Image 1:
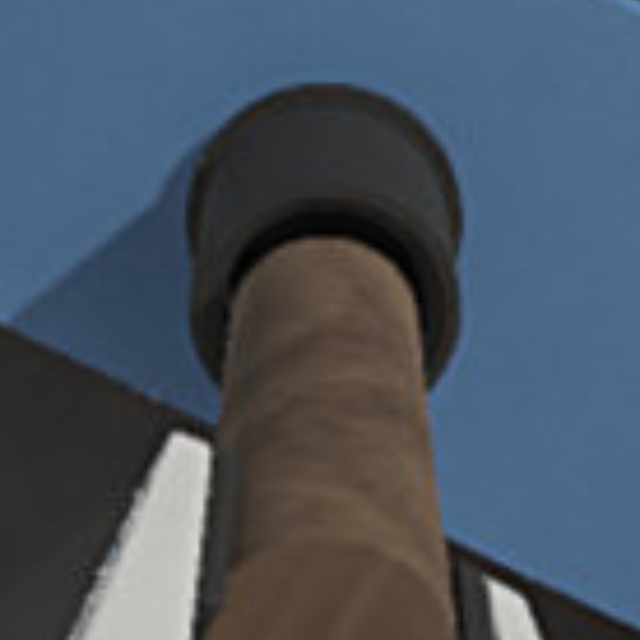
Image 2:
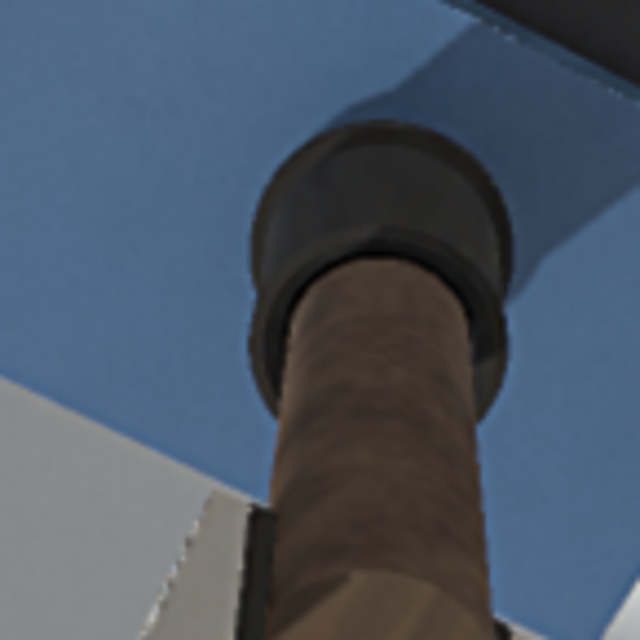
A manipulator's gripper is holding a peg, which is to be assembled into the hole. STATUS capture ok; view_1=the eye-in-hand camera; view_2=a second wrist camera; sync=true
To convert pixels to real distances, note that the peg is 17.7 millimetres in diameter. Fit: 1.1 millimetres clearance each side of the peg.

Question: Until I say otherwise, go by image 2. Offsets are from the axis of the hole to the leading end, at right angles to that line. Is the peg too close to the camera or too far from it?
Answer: Too close
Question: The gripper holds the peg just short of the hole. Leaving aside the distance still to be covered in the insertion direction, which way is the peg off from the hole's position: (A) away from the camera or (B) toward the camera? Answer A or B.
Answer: B
